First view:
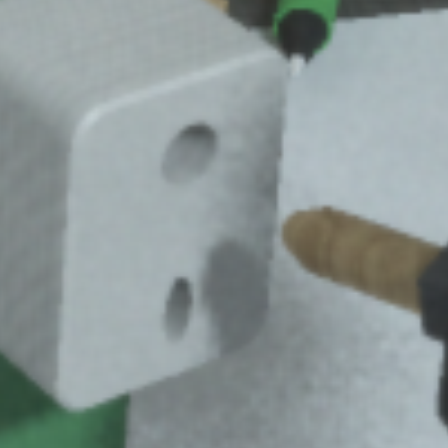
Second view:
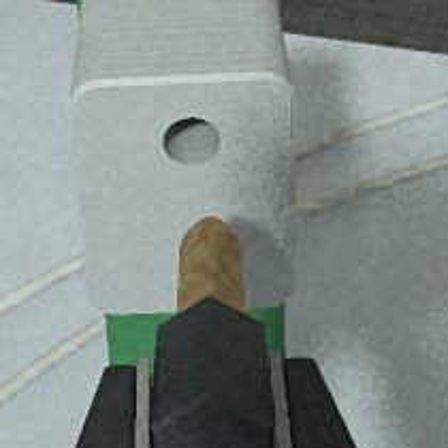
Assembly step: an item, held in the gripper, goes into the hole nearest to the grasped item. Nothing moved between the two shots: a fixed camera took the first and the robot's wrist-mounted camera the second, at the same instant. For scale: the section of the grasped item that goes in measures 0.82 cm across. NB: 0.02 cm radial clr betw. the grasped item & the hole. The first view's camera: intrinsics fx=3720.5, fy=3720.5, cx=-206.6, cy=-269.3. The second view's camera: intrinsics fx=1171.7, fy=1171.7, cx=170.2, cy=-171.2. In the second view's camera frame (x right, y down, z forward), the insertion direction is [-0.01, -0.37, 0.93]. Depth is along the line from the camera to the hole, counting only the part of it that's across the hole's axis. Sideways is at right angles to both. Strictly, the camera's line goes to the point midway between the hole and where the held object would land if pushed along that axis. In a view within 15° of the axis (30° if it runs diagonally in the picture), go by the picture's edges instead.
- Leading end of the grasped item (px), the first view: (297, 231)
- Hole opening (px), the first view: (189, 154)
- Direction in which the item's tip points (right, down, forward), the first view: [-0.50, -0.11, 0.86]
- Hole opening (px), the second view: (191, 141)
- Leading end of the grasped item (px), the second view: (210, 234)
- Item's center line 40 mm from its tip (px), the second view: (212, 410)
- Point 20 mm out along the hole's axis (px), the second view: (195, 235)
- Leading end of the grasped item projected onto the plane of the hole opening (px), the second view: (205, 148)
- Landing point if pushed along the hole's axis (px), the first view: (202, 159)
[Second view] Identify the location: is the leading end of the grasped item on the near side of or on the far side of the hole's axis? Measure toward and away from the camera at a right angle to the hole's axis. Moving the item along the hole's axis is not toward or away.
Far side
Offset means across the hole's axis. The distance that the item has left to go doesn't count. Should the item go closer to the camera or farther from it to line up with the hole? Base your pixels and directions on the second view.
Closer
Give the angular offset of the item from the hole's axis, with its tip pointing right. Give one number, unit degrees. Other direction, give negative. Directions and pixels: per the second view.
1
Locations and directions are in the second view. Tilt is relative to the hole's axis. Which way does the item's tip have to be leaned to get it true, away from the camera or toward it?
Toward
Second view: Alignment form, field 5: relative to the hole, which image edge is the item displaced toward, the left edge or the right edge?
Right edge
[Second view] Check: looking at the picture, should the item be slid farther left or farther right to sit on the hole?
Farther left
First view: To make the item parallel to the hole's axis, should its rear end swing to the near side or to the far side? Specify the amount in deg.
Far side, 13 deg
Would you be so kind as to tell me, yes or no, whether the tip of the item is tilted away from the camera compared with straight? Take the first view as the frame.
Yes
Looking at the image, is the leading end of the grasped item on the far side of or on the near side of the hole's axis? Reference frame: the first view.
Far side
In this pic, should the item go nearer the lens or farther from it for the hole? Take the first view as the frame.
Nearer
